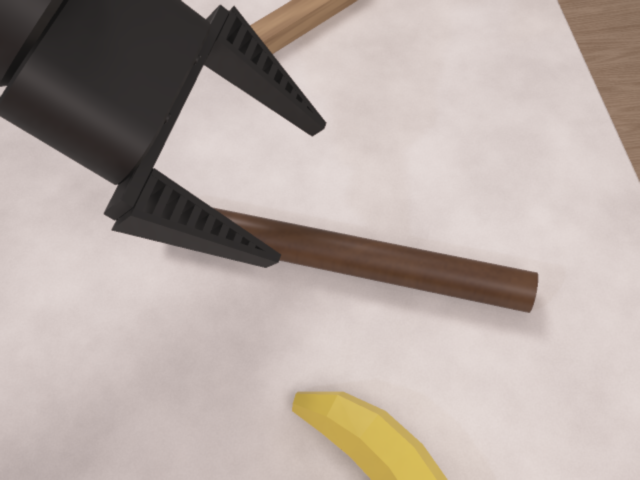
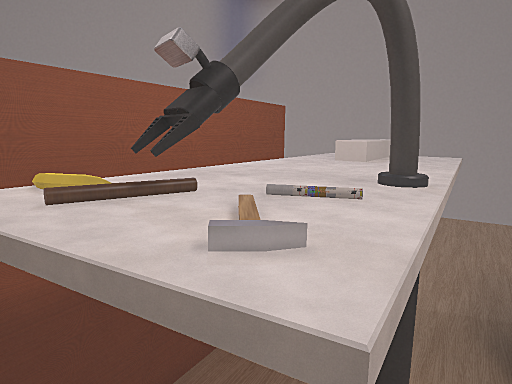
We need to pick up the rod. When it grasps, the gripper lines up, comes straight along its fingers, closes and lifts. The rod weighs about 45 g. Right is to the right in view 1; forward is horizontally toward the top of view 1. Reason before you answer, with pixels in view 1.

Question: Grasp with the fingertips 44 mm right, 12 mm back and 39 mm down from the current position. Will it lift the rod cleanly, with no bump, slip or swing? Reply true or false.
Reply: Open fingertips: (370, 316) and (401, 194)
Their height above the table: 24 mm
Way in: clear.
The fingers overlap it by 2 mm from their tips.
They meet a corner or a slope.
That's too steep for friction to hold.
Answer: false
